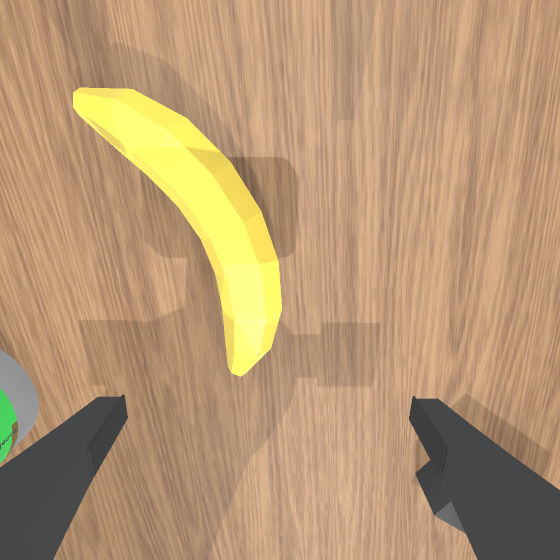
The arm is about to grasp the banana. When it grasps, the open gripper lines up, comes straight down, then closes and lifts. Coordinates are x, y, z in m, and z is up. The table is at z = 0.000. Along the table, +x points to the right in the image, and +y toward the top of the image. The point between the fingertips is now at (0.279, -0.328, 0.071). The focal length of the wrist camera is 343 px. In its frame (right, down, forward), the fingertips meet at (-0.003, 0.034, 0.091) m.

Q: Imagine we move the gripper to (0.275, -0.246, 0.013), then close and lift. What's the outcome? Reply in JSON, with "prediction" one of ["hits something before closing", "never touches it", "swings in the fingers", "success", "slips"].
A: {"prediction": "hits something before closing"}
